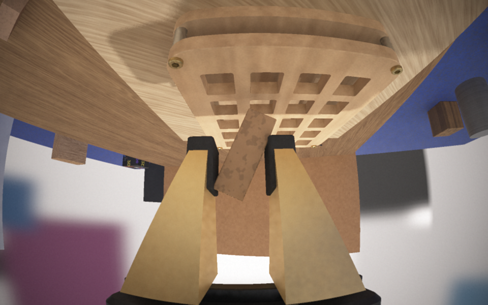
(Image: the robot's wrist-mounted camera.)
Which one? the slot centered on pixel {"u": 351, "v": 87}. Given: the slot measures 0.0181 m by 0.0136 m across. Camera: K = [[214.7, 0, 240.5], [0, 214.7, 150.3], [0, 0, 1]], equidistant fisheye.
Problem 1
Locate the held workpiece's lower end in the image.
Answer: (261, 120)
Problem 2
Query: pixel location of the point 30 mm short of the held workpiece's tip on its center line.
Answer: (234, 181)
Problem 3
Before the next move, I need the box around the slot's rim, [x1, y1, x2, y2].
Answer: [331, 75, 371, 96]
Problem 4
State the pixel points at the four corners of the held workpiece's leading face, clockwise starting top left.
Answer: (248, 107), (277, 119), (272, 131), (248, 121)
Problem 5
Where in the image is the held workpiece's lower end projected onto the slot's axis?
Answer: (356, 112)
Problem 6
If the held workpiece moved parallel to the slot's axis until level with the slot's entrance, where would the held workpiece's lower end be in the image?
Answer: (260, 95)
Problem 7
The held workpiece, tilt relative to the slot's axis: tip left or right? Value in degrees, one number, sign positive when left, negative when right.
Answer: -23
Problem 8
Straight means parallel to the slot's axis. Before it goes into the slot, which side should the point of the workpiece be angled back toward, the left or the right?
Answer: It should be angled back toward the left.
